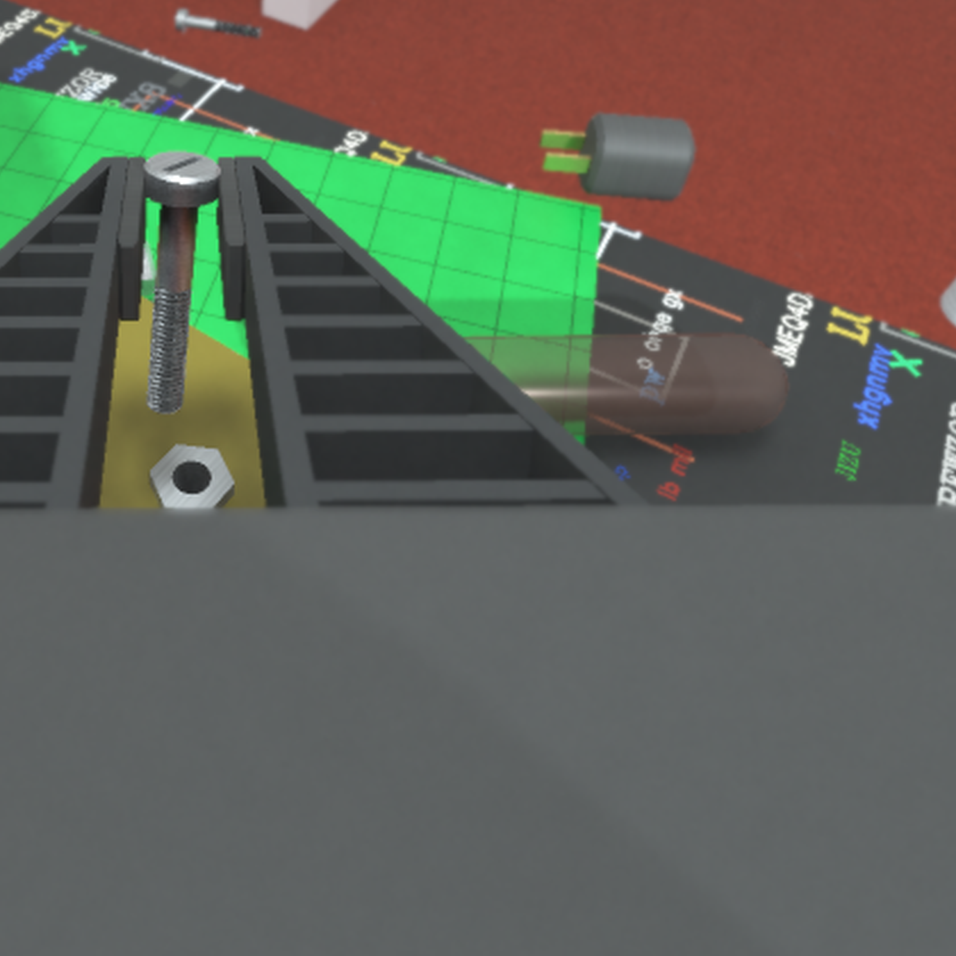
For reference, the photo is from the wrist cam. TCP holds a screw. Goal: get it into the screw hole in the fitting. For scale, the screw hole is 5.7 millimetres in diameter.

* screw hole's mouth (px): [191, 477]
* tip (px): [164, 404]
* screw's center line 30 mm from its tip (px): [179, 202]
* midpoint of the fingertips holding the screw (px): [181, 190]
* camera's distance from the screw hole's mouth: 16.7 cm
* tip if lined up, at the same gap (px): [192, 403]
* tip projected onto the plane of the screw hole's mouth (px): [165, 478]

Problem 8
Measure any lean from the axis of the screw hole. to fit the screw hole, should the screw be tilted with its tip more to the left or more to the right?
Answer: right

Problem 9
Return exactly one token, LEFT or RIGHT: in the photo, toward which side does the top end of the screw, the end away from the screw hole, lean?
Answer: RIGHT

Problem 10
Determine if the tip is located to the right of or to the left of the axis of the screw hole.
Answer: left

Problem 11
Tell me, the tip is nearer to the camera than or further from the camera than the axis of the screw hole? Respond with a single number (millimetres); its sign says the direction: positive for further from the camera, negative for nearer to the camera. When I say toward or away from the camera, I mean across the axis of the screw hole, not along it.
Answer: -0.1

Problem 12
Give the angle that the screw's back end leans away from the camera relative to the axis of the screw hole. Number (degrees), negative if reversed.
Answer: 18

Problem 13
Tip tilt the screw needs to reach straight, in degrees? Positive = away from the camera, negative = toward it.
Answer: +18°
